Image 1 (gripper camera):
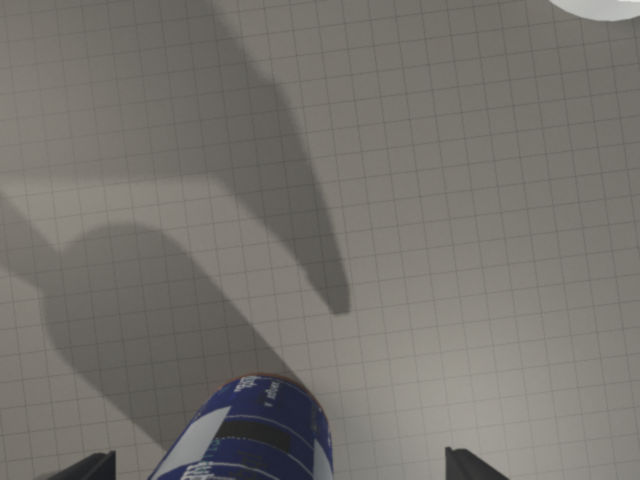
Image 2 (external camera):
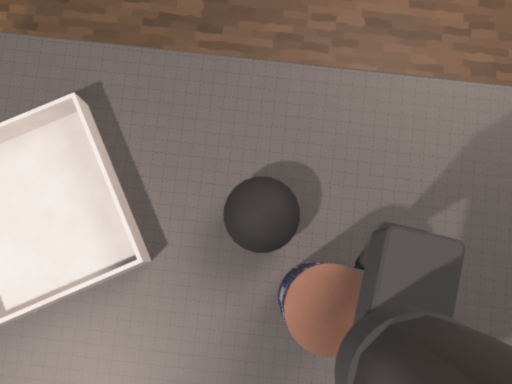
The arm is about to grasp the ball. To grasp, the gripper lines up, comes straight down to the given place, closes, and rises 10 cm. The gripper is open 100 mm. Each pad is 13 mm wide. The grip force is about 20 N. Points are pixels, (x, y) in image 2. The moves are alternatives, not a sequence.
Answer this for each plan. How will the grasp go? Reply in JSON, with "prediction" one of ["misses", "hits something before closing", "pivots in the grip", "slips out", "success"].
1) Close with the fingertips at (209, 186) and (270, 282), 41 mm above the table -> {"prediction": "hits something before closing"}
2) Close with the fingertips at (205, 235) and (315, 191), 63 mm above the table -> {"prediction": "slips out"}
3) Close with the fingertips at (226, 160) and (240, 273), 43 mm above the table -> {"prediction": "slips out"}
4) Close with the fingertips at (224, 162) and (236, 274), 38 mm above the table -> {"prediction": "slips out"}
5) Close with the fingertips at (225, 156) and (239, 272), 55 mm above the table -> {"prediction": "slips out"}
